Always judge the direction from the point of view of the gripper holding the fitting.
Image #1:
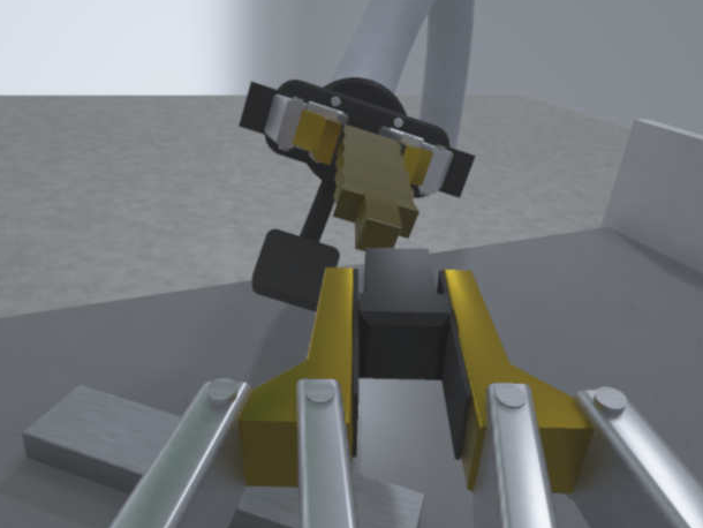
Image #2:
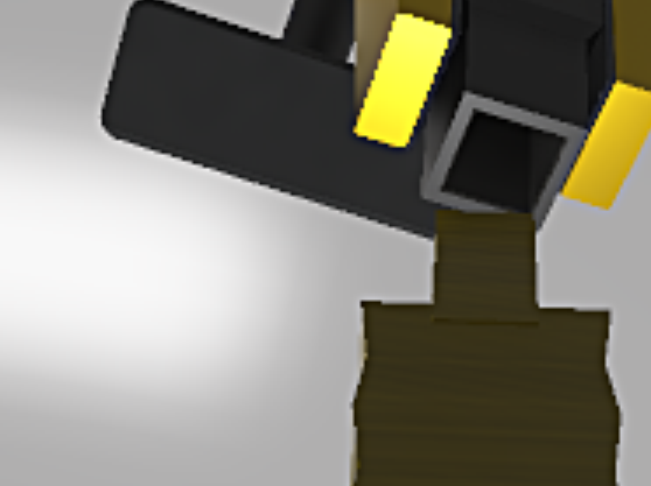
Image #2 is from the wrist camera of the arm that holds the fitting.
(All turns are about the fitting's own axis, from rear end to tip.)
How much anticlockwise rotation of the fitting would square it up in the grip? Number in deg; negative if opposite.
0
